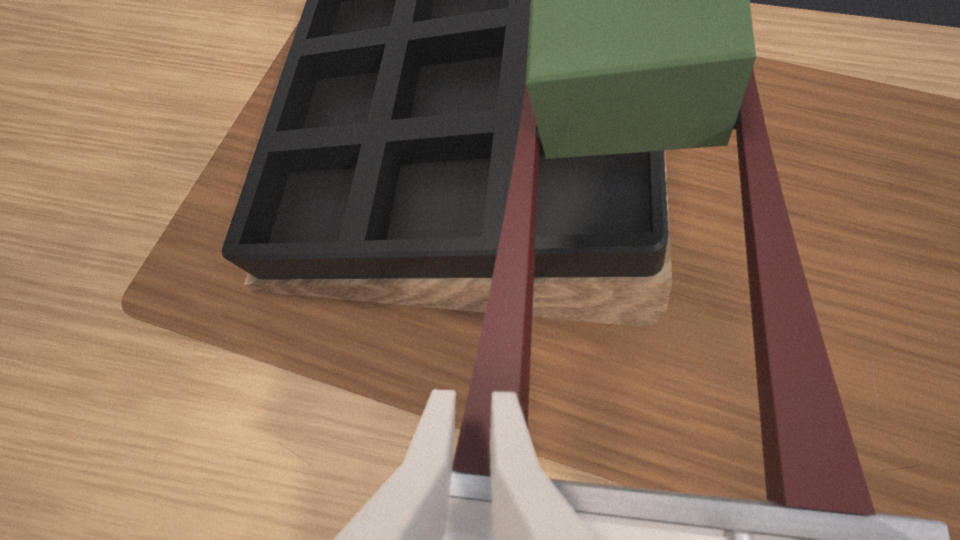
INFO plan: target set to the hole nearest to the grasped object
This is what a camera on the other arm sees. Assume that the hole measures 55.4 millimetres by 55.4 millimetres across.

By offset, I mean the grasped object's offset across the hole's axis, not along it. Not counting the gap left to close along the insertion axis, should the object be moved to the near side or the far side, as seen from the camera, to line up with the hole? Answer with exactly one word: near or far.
far
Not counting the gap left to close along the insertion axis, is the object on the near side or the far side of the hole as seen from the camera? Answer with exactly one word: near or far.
near
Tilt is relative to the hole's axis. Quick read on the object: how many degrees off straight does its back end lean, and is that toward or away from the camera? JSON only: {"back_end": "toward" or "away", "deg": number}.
{"back_end": "toward", "deg": 5}
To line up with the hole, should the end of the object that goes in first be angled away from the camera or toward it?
toward
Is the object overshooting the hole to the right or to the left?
right
